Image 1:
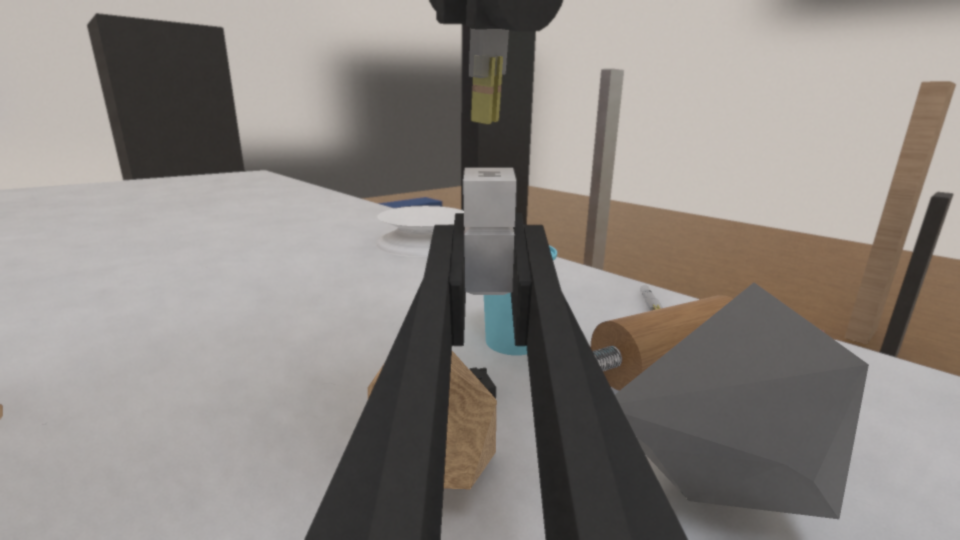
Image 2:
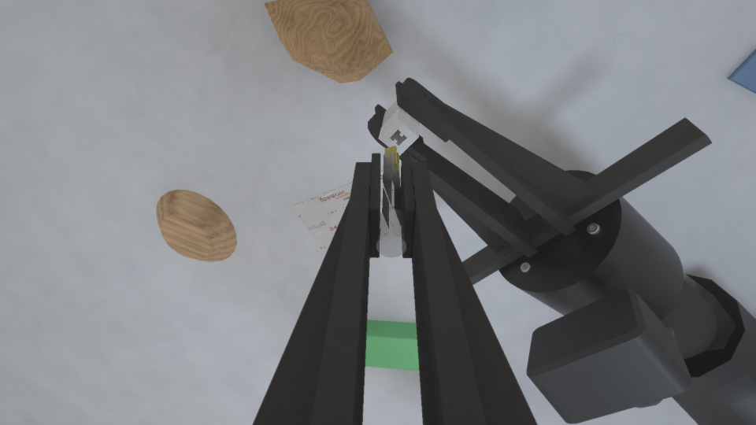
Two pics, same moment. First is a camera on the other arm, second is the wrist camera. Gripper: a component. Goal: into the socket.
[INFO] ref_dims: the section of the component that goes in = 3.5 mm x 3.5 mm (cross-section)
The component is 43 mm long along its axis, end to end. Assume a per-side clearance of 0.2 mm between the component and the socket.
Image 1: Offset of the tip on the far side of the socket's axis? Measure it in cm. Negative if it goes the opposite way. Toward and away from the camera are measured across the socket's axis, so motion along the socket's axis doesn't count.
+0.09

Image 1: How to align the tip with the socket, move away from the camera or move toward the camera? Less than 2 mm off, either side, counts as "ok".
ok
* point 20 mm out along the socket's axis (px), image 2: x=393, y=169

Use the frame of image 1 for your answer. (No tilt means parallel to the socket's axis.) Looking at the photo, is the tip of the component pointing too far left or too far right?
It's pointing too far left.

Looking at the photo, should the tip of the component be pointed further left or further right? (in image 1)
It should be pointed further right.
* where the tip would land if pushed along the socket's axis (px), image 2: x=394, y=137
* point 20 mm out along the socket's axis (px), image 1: x=490, y=55
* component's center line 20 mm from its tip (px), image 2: x=391, y=187
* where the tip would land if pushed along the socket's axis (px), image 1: x=484, y=172
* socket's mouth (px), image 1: x=489, y=174

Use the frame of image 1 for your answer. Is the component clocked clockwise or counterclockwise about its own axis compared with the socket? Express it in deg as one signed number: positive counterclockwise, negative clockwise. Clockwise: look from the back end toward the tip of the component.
-32
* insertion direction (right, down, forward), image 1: [0.00, 0.90, 0.45]

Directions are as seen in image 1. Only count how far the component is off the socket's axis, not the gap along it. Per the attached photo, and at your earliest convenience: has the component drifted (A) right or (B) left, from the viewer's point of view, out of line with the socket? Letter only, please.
B

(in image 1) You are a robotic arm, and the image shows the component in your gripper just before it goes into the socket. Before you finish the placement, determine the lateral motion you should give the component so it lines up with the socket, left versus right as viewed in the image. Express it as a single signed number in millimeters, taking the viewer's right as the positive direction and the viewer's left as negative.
+0.9 mm

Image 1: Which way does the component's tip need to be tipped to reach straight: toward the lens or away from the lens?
Toward the lens, by 3°.

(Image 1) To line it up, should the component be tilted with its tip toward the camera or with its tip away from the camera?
Tilt it 3° with its tip toward the camera.
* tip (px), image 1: x=484, y=121
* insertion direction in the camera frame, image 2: [0.12, -0.61, 0.79]
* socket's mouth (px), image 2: x=398, y=138
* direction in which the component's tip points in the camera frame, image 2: [0.03, -0.61, 0.79]
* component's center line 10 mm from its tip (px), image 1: x=488, y=60
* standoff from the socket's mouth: 0.94 cm
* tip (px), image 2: x=392, y=151
